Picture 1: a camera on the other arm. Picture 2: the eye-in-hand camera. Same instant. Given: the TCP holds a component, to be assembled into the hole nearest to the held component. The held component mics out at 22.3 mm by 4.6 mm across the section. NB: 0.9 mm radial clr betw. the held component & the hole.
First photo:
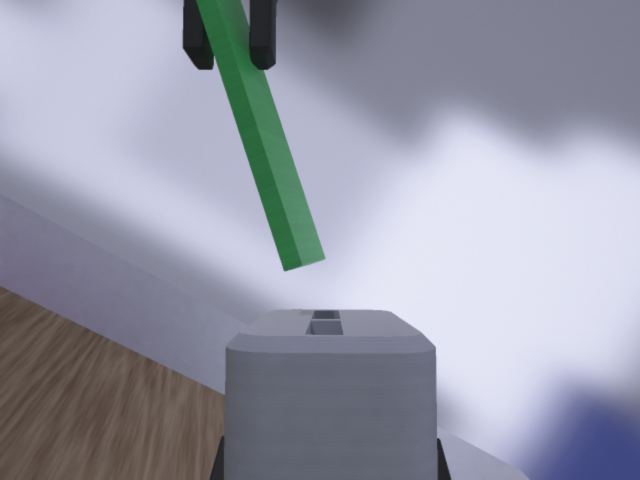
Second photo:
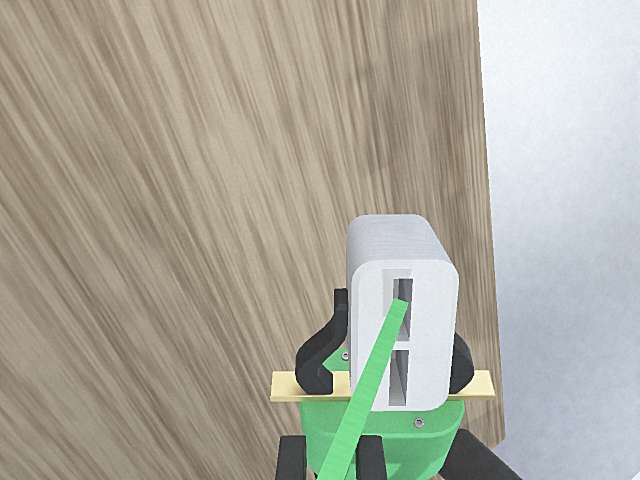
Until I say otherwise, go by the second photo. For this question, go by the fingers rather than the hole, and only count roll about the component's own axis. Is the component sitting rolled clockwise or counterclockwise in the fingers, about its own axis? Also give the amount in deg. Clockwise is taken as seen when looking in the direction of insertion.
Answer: 14° clockwise
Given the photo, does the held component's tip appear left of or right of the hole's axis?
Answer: left
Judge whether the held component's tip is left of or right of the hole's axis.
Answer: left
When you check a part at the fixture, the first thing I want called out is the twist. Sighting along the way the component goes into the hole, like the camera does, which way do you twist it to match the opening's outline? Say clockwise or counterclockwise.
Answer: counterclockwise
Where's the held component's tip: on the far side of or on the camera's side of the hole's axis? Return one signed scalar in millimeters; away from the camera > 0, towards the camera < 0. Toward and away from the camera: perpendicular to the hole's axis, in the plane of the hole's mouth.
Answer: -1
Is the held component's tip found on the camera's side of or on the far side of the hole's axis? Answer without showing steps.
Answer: camera's side
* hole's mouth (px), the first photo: [326, 314]
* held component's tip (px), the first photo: [306, 265]
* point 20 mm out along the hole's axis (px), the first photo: [326, 232]
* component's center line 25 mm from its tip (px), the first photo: [275, 169]
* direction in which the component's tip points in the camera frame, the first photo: [0.31, 0.95, -0.05]
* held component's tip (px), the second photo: [391, 329]
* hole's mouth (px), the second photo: [401, 310]
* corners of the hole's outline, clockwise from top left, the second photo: [393, 278], [413, 278], [409, 341], [391, 341]
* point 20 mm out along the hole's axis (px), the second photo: [411, 343]
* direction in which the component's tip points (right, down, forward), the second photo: [0.33, -0.36, 0.87]
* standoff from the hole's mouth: 12 mm
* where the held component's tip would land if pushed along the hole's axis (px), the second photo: [387, 310]
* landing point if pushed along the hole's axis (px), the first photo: [306, 314]
